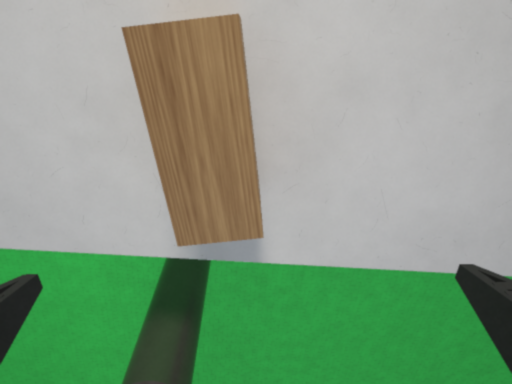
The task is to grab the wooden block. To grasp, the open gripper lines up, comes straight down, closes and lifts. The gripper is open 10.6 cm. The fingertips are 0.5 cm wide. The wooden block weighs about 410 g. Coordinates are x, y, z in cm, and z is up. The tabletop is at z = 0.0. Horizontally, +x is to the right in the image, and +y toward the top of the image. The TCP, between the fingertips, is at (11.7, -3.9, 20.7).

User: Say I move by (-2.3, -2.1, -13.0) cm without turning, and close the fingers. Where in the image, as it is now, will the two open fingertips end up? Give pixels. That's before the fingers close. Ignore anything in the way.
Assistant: (129, 166) and (295, 163)

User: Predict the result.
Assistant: It's held firmly, and lifts cleanly.

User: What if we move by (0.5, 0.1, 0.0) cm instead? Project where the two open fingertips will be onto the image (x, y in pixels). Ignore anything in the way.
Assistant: (57, 276) and (476, 266)

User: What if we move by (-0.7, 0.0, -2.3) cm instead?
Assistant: (58, 231) and (394, 224)

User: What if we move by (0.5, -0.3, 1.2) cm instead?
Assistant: (39, 325) and (506, 312)

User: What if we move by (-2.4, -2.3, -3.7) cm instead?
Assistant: (47, 263) and (324, 256)

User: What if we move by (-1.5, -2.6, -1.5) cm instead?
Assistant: (43, 311) and (364, 303)
